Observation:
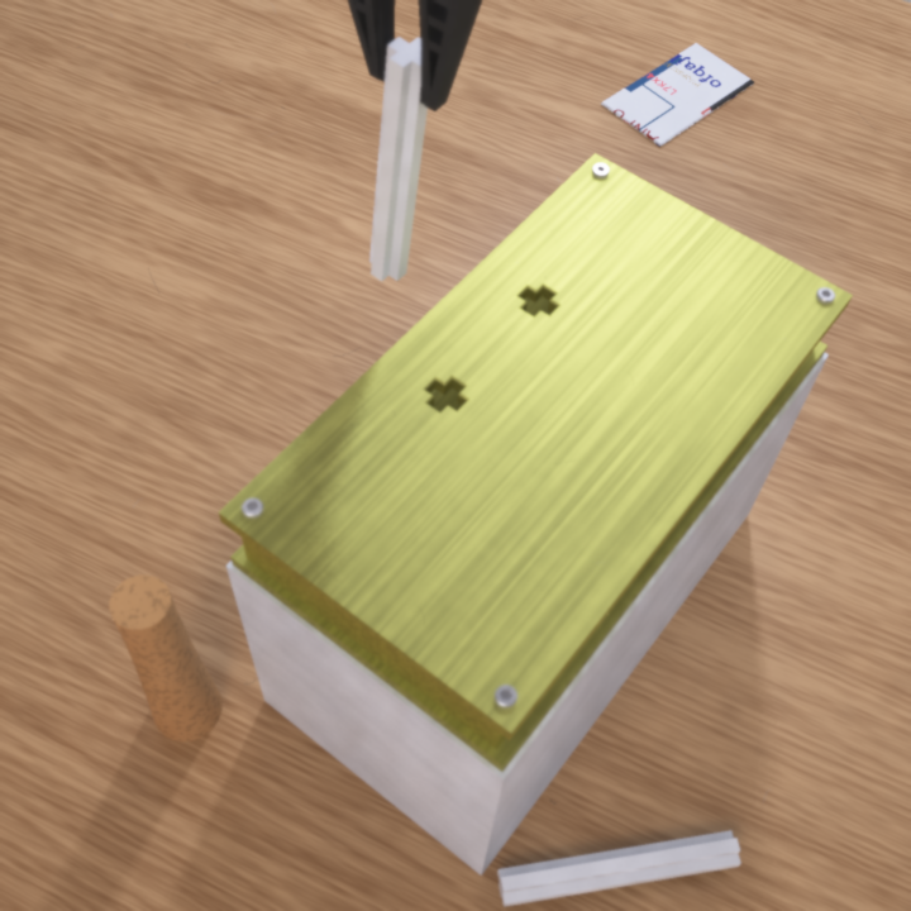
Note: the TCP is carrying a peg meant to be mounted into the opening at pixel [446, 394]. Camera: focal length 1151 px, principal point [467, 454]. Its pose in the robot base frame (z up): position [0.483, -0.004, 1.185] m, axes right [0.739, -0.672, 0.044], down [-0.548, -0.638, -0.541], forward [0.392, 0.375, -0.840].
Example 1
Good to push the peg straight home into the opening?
No. Swing the peg's rear end 5° left, pivoting on its bottom. Move the peg 15.0 mm right and 39.3 mm to the near side. Then slide it straight in.
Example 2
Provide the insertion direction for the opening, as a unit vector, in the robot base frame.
[0.00, 0.00, -1.00]
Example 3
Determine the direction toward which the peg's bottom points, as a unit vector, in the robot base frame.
[-0.04, 0.08, -1.00]
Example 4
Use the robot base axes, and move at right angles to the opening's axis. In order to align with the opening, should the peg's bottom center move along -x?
Yes
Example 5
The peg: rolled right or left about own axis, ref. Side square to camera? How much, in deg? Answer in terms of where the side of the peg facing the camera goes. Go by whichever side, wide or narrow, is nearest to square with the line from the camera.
35° left
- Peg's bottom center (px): [388, 267]
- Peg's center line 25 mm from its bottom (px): [395, 200]
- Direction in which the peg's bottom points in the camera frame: [-0.13, 0.51, 0.85]
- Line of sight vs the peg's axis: 40°
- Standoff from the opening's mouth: 1.5 mm
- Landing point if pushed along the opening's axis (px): [388, 271]
